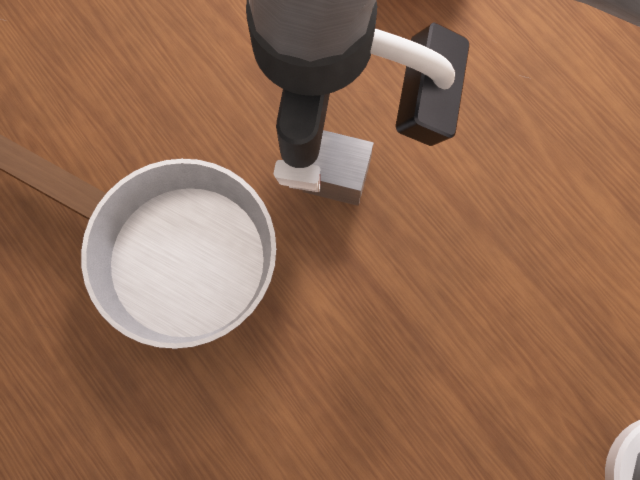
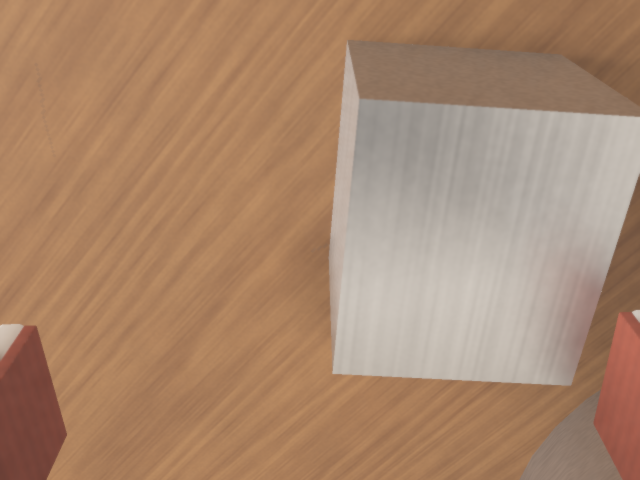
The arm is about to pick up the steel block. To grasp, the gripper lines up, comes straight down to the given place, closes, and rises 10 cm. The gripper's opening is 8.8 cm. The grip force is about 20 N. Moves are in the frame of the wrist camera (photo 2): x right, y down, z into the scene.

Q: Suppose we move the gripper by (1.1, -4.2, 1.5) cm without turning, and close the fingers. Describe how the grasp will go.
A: It's held firmly, and lifts cleanly.

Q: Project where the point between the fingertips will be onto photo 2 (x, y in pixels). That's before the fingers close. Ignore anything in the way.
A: (386, 130)
